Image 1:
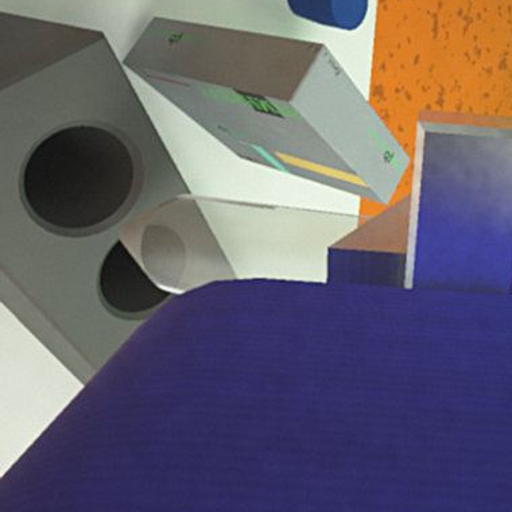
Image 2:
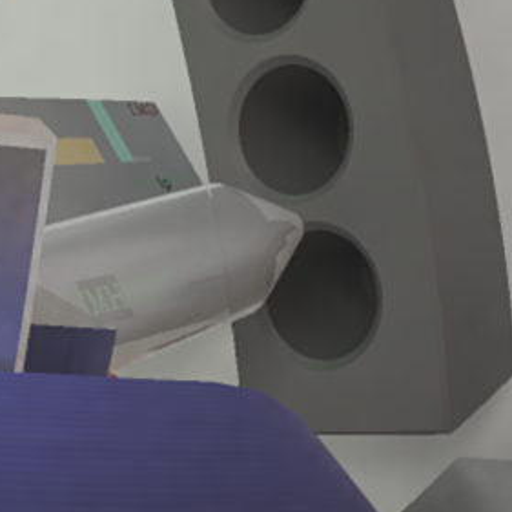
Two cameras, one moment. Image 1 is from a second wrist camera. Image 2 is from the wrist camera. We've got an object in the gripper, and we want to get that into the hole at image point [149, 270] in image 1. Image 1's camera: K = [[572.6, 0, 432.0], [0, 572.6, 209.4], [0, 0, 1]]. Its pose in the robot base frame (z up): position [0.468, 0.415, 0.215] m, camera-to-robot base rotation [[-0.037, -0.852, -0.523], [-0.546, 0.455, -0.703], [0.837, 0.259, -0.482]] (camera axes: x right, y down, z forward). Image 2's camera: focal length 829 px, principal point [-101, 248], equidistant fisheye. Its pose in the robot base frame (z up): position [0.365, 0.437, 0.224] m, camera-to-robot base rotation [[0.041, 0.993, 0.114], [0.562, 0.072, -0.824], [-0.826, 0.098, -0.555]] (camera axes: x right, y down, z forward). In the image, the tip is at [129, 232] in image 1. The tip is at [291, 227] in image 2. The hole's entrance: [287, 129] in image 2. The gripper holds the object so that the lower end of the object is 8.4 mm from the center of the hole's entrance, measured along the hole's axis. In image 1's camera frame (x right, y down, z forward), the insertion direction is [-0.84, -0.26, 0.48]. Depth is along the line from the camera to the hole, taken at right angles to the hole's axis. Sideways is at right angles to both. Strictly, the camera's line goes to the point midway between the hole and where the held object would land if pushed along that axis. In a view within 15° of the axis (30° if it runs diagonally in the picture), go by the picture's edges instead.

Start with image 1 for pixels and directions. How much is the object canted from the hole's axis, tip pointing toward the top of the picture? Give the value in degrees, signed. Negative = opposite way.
-9
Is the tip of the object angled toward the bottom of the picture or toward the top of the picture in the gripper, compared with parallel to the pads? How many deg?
down, 8°
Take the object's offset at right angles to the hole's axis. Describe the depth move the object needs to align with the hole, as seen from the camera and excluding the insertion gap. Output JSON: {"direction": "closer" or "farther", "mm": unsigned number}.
{"direction": "farther", "mm": 19.7}
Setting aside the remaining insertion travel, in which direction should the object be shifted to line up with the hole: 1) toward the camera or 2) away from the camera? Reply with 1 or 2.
2
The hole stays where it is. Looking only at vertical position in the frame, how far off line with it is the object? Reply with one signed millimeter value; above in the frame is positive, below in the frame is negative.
+7.1 mm
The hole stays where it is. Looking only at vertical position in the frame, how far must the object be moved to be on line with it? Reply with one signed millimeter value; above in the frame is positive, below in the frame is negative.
-7.1 mm
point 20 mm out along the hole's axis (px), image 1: [190, 291]
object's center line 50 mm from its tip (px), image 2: [122, 285]
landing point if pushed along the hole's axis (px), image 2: [309, 224]
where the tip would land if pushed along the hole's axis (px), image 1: [112, 224]
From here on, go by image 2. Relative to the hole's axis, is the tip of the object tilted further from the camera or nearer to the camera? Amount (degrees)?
nearer, 7°
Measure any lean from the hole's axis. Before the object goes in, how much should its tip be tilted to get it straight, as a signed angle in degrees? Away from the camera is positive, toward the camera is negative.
+7°
